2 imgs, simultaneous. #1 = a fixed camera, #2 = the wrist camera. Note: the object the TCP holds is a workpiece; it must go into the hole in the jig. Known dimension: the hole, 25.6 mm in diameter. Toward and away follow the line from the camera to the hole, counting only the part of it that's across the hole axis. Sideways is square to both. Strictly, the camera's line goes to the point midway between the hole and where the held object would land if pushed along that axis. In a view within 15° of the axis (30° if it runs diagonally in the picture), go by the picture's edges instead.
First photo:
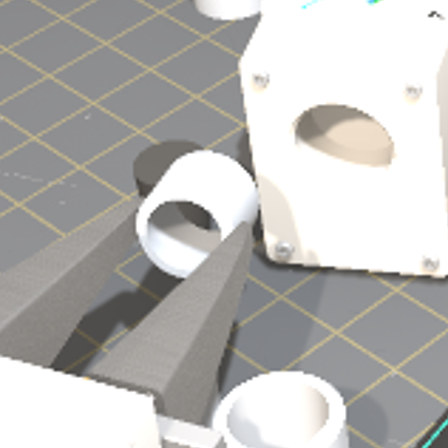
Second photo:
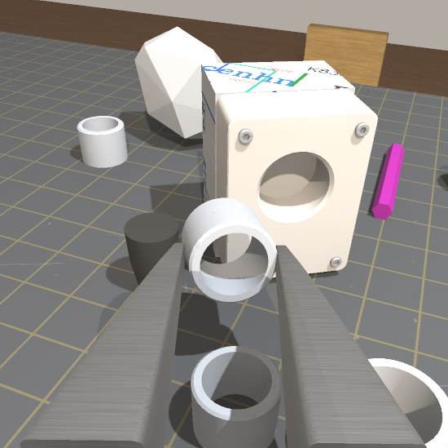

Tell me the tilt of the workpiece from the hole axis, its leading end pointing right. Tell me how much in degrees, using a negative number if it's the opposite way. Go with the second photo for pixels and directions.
-5

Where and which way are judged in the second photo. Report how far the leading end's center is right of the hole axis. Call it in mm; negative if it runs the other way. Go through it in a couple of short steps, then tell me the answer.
Leading end at [221, 236], hole at [295, 189]
Gap along the axis ≈ 18.3 mm
Pushed straight in, it lands at [212, 205]
Its miss has a component of 82.8 px left
Scale that way ≈ 2.91 px/mm
Offset = 82.8 / 2.91 = 28.5 mm
Answer: -28.5

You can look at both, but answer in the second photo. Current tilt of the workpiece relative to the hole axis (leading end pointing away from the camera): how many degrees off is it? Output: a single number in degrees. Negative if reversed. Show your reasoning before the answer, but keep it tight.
If it were straight, the workpiece would be seen about 37° from end-on
It's seen about 26° from end-on
Its tail end leans 37 - 26 = 11° towards the camera, so its leading end points away from the camera
Answer: +11
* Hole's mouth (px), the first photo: [342, 148]
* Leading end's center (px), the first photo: [210, 197]
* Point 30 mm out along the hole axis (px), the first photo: [310, 224]
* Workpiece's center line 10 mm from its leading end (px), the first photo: [197, 215]
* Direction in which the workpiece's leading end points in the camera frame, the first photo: [0.19, -0.35, 0.92]
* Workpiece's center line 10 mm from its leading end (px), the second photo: [227, 249]
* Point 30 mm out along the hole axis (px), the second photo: [325, 239]
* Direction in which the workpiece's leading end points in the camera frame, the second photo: [-0.21, -0.44, 0.87]
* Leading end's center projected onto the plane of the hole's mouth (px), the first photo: [232, 151]
